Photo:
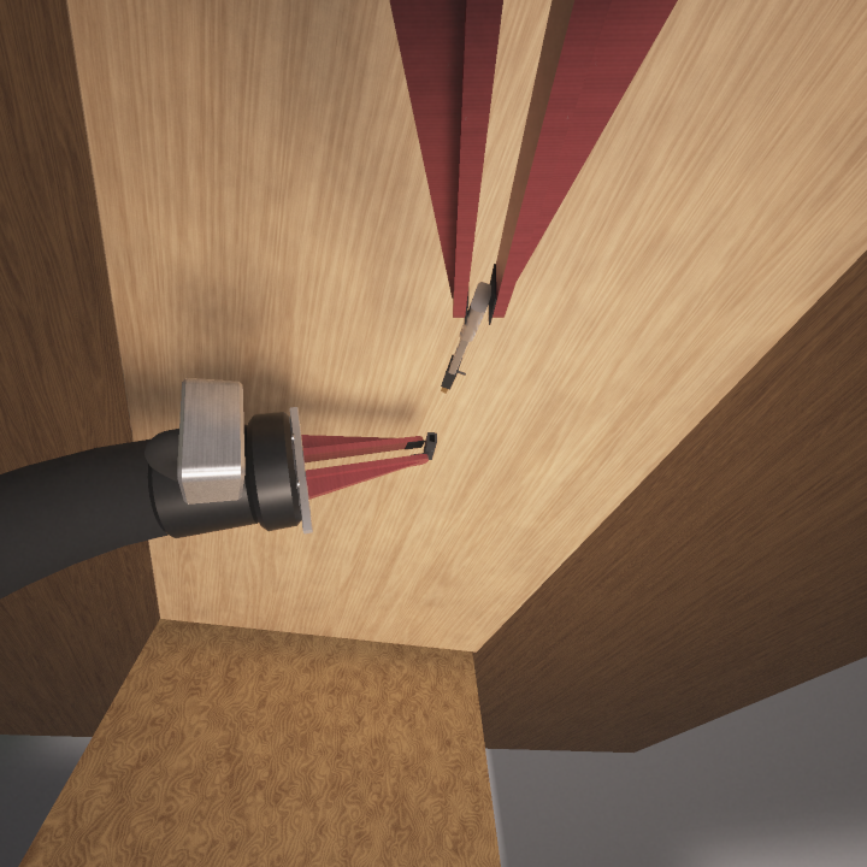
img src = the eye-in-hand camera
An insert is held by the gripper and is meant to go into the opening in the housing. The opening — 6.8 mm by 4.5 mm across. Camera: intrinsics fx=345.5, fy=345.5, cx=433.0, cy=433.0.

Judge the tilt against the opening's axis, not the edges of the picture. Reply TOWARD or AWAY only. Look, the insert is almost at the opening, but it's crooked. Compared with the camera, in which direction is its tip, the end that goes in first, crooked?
AWAY
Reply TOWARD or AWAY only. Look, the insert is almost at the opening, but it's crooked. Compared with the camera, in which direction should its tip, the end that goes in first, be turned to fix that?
TOWARD
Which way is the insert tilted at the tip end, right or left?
Left
